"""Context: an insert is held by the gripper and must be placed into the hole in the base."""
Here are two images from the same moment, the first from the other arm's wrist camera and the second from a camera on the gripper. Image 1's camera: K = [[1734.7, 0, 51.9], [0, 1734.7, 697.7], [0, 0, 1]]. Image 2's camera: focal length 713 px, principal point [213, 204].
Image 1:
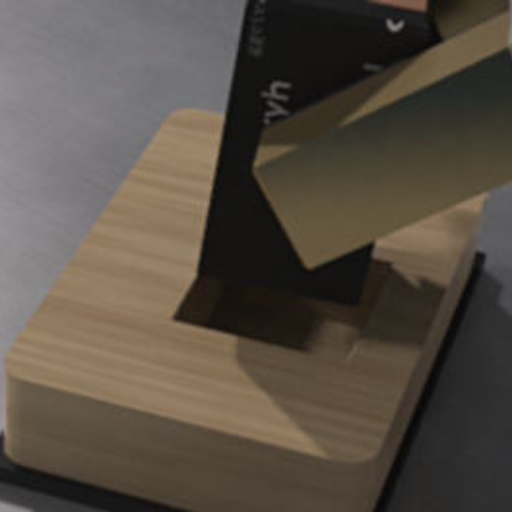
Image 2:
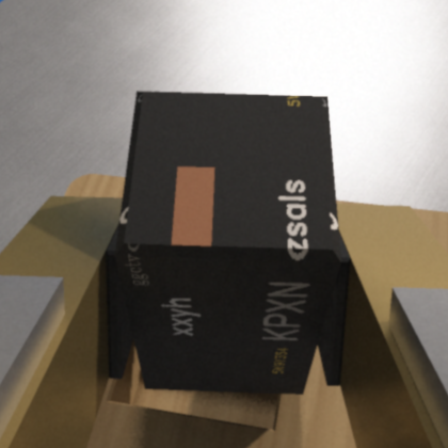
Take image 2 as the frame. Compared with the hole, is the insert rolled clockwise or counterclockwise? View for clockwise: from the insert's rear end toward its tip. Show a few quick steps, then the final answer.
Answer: Across its tip, its midline runs from [158, 320] to [293, 324]
Matched to the hole, that would run from [160, 309] to [293, 335]
So it's rolled about 10° counterclockwise
=> Counterclockwise
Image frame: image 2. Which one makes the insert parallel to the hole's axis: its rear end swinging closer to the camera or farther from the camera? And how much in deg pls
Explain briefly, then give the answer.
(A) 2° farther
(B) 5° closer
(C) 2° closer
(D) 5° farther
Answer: If it were straight, the insert would be seen about 30° from end-on
It's seen about 25° from end-on
Its rear end leans 30 - 25 = 5° closer to the camera, so its tip points farther from the camera
=> D
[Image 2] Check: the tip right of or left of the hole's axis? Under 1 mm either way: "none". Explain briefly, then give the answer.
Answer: Tip at [225, 322], hole at [207, 339]
Gap along the axis ≈ 4.8 mm
Pushed straight in, it lands at [227, 334]
Its miss has a component of 20.8 px right
Scale that way ≈ 4.93 px/mm
Offset = 20.8 / 4.93 = 4.2 mm
=> Right
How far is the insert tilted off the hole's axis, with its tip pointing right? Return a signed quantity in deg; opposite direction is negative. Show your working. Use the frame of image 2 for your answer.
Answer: Tip at [225, 322]
50 mm back along its center line: [230, 167]
If it were straight, that would be at [200, 147]
The difference has a component of 25.0 px right
At about 7.03 px/mm, that's 25.0 / 7.03 = 3.6 mm
Its rear end leans asin(3.6 / 50) = 4° that way, so its tip points left
=> -4
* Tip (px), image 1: [284, 255]
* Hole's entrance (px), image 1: [284, 291]
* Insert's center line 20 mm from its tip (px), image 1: [306, 154]
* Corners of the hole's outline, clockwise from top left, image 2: [152, 264], [296, 283], [272, 428], [109, 399]
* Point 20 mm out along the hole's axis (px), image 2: [197, 285]
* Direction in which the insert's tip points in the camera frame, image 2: [0.00, 0.57, 0.82]
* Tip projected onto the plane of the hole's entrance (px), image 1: [281, 277]
